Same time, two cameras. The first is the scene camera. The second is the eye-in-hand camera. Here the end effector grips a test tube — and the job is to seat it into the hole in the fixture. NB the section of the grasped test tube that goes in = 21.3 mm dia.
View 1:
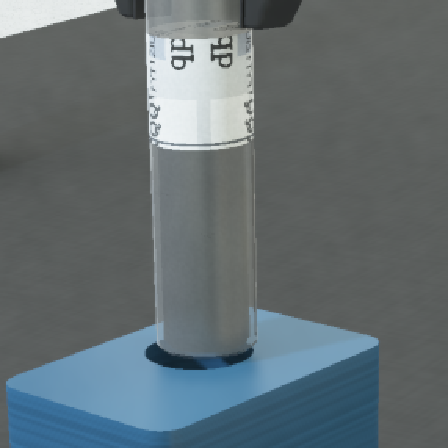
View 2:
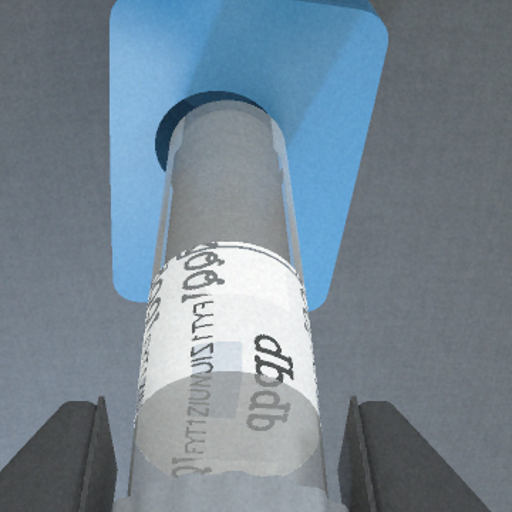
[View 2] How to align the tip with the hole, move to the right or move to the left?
left
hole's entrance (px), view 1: [198, 351]
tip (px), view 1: [207, 344]
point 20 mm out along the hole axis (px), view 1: [196, 261]
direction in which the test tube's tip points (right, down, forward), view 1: [0.05, 0.95, 0.32]
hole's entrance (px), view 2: [216, 146]
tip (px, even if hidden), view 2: [227, 149]
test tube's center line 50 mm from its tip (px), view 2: [227, 332]
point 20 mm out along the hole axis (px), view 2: [215, 202]
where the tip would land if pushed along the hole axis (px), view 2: [227, 144]
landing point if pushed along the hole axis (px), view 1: [207, 352]
